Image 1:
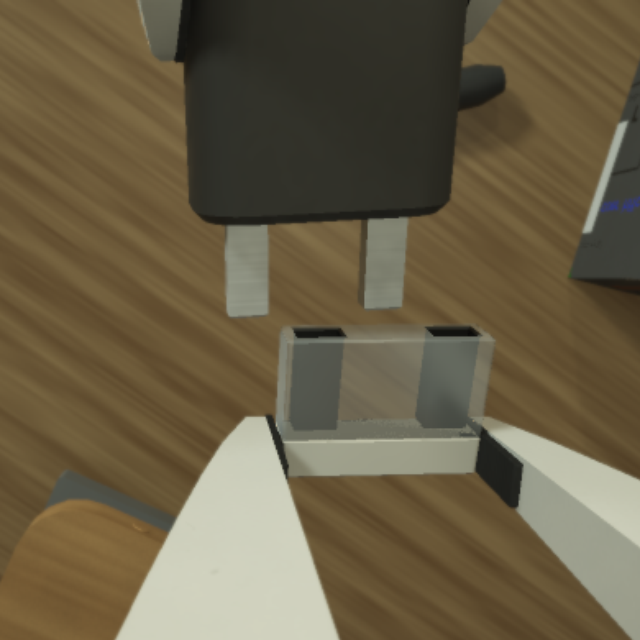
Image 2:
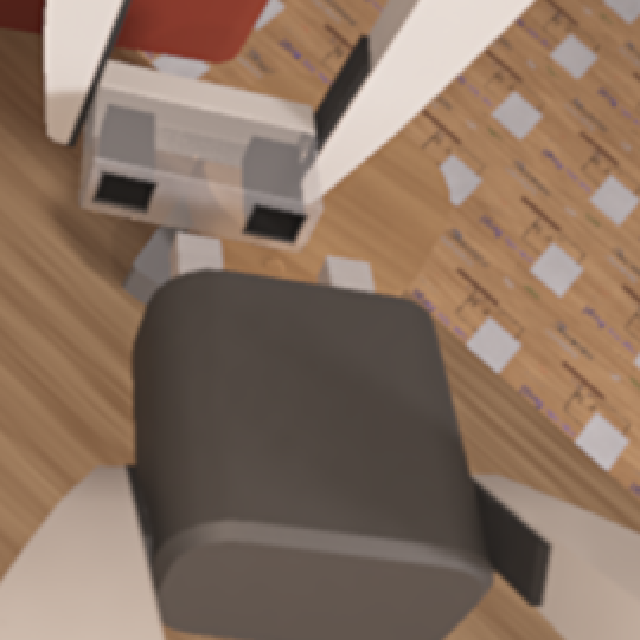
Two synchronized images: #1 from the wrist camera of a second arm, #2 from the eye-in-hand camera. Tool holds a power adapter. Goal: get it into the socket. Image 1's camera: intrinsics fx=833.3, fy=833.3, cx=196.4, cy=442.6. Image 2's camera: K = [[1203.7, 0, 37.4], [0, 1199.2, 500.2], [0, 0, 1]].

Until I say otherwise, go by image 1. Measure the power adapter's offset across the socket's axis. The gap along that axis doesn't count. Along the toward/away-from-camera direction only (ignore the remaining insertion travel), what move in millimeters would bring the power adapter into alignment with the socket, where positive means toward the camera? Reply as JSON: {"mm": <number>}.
{"mm": 0.8}

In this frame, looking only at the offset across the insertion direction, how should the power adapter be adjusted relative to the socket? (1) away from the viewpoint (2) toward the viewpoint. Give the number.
2

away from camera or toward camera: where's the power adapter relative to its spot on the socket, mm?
away from camera, 0.8 mm

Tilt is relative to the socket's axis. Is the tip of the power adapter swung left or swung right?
It's swung right.

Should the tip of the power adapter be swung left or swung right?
It should be swung left.

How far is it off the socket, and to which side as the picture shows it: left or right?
11.9 mm to the left

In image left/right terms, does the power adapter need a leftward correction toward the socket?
No

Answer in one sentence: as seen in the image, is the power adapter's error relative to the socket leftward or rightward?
Its error is leftward.
